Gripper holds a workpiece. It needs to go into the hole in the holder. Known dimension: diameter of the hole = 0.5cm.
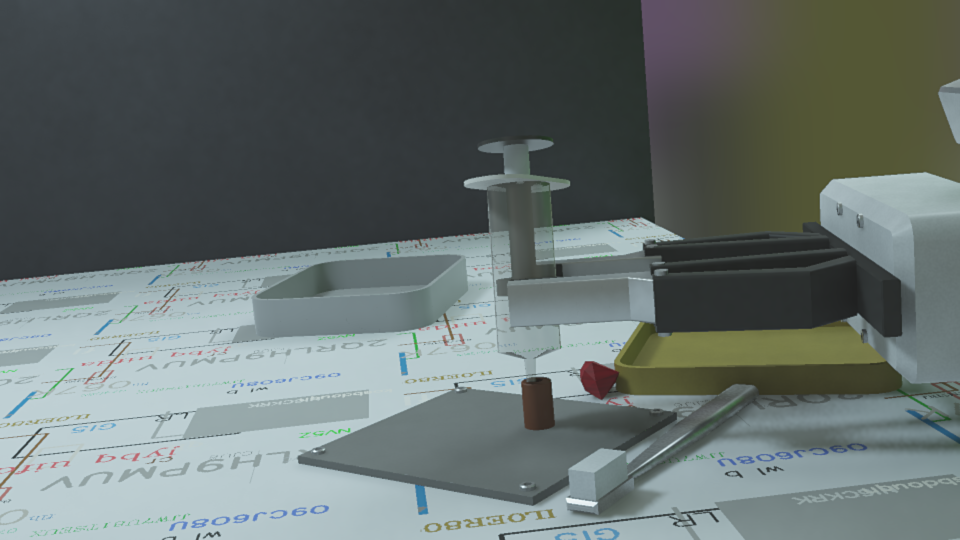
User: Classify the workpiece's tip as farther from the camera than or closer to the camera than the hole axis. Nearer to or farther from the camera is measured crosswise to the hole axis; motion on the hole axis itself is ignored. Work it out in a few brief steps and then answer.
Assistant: Leading end at (531, 381), hole at (536, 380)
Gap along the axis ≈ 0.6 mm
Pushed straight in, it lands at (531, 382)
Its miss has a component of 2.2 px closer to the camera
Scale that way ≈ 0.69 px/mm
Offset = 2.2 / 0.69 = 3.2 mm
=> Closer
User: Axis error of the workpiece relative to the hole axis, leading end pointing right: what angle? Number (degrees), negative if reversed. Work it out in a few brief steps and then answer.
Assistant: Leading end at (531, 381)
50 mm back along its center line: (522, 247)
If it were straight, that would be at (520, 248)
The difference has a component of 1.9 px right
At about 2.71 px/mm, that's 1.9 / 2.71 = 0.7 mm
Its rear end leans asin(0.7 / 50) = 1° that way, so its leading end points left
=> -1
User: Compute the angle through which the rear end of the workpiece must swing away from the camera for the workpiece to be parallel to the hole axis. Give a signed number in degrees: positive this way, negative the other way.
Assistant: -13
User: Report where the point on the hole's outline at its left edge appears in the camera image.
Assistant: (529, 380)
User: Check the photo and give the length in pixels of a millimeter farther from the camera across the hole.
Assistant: 0.7
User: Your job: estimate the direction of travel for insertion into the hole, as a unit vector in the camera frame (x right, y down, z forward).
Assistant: [0.09, 0.98, 0.16]
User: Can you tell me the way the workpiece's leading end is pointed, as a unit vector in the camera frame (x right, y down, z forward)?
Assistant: [0.06, 1.00, -0.07]
